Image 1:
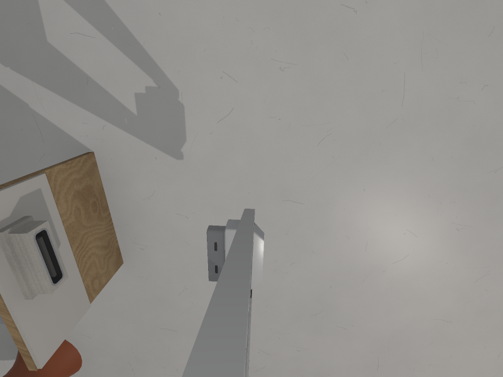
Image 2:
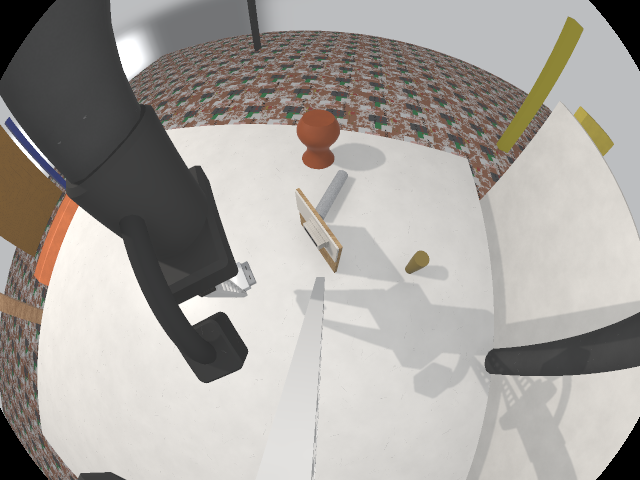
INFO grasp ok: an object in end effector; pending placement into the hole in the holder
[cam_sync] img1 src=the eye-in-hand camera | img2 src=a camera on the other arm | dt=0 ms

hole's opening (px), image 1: (49, 257)
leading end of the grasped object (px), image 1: (208, 253)
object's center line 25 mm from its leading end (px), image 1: (257, 256)
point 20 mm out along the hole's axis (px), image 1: (85, 257)
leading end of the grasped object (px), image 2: (251, 271)
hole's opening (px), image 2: (310, 236)
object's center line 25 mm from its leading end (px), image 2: (234, 280)
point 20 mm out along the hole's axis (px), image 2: (297, 244)
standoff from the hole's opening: 87.8 mm
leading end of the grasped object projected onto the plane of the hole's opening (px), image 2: (311, 237)
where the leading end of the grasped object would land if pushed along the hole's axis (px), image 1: (46, 255)
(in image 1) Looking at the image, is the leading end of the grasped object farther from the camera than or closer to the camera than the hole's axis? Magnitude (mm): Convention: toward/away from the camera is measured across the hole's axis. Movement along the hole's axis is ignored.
closer, 2.3 mm
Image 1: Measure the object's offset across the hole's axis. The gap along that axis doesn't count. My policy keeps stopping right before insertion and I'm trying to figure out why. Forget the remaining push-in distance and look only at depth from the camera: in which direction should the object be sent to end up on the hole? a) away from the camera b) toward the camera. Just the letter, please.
a
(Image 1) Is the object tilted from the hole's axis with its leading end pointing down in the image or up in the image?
up
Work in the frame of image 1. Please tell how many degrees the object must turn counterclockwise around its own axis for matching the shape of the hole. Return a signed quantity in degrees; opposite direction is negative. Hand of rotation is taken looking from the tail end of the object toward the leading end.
0
